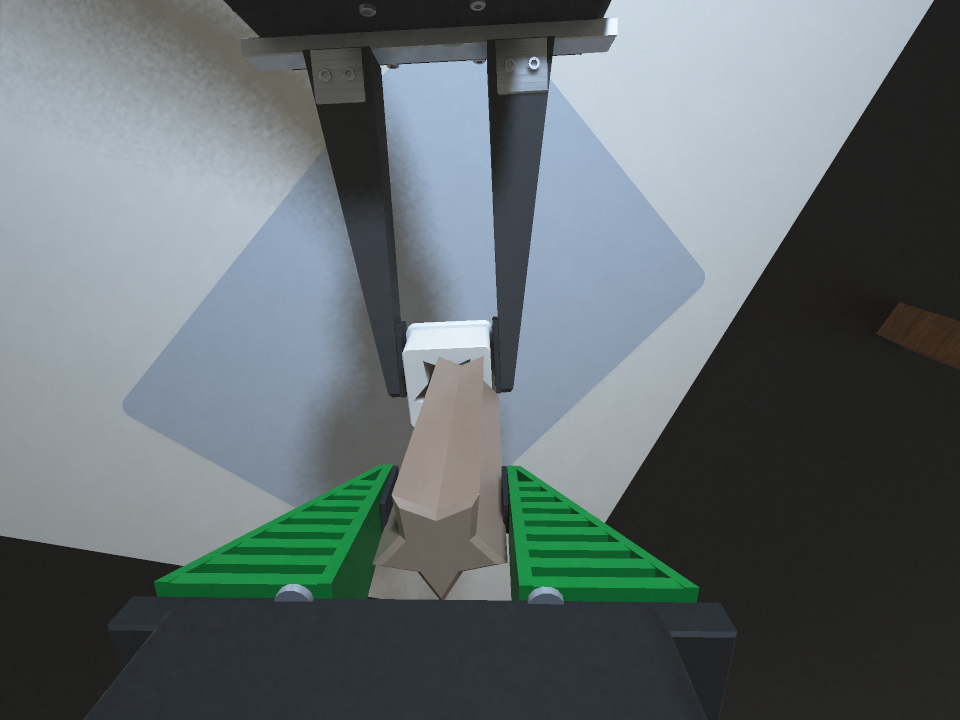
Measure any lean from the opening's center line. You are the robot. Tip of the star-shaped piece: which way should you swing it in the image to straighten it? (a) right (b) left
b
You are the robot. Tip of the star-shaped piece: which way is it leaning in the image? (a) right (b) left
a
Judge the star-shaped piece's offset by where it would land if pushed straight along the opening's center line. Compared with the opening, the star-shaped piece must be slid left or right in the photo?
Left
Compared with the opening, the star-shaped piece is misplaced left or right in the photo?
Right
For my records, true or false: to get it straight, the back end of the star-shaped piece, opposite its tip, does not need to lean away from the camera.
False
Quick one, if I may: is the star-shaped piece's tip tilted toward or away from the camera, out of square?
Away
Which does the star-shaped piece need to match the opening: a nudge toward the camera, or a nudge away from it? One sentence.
It needs a nudge away from the camera.
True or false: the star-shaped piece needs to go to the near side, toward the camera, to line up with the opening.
False
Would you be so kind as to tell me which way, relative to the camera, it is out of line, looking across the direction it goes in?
Toward the camera
